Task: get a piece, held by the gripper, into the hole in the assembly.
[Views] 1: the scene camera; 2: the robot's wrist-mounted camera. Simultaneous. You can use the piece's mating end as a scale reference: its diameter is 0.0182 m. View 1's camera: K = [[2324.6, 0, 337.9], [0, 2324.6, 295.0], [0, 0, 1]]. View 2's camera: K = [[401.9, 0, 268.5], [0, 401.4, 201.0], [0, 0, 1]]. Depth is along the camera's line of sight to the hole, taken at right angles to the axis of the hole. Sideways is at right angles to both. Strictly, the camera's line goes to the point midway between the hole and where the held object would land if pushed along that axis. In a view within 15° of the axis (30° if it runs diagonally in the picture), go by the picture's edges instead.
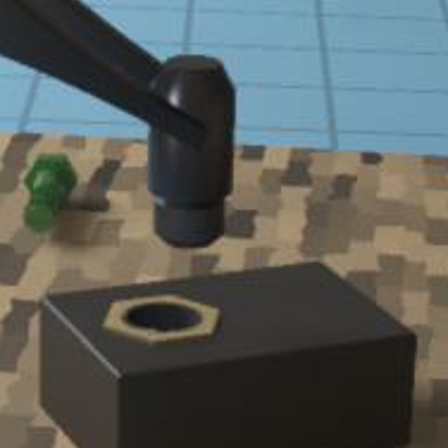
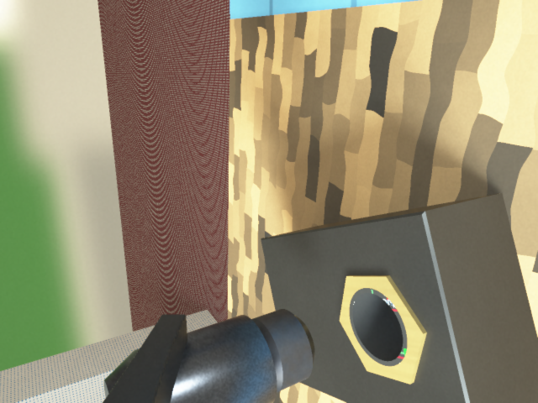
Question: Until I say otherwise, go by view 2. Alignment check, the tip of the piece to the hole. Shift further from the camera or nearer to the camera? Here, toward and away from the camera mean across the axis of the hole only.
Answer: Nearer
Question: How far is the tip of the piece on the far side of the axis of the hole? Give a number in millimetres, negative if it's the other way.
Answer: 5.1
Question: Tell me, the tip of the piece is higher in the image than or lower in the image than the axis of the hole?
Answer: Higher
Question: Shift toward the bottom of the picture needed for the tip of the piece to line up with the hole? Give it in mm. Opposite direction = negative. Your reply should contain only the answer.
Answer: 3.9
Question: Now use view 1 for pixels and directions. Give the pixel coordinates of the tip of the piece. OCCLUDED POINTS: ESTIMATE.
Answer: x=188, y=240
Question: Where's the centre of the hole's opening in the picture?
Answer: x=161, y=317
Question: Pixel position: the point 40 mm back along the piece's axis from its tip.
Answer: x=193, y=89
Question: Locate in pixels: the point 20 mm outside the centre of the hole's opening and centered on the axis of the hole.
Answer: x=163, y=244
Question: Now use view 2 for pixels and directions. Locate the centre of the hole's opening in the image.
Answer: x=376, y=326
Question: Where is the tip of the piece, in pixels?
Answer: x=300, y=340
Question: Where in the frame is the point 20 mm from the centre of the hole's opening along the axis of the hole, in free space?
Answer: x=318, y=350
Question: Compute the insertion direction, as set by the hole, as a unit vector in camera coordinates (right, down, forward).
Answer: [0.86, -0.15, 0.50]
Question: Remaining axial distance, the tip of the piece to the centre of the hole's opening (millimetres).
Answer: 21.0 mm
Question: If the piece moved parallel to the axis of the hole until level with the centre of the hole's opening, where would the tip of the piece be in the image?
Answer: x=359, y=317
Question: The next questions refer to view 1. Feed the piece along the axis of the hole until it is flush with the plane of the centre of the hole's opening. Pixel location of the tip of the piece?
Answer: x=186, y=317
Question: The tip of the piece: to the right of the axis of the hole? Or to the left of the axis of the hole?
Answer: Right
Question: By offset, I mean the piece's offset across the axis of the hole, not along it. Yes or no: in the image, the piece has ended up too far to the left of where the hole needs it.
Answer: No
